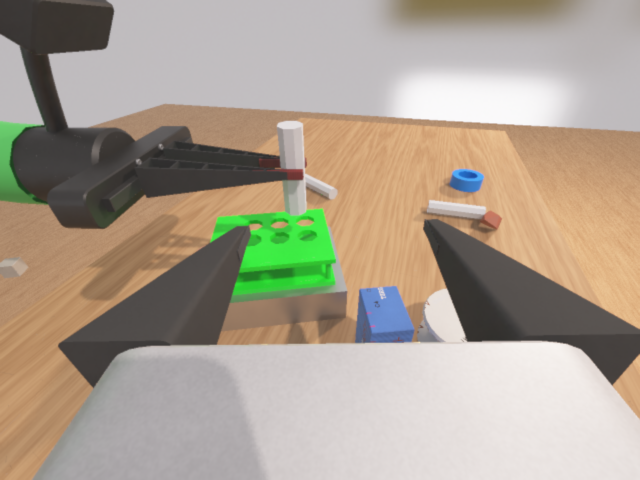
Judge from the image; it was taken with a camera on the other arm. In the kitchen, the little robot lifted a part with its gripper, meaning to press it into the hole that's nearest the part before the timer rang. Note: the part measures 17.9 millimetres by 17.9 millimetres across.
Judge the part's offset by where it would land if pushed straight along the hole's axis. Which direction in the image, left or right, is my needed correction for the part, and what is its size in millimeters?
Right, 8.7 mm
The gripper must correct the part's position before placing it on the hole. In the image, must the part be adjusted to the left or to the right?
To the right
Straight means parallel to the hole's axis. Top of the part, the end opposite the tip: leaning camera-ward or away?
Camera-ward
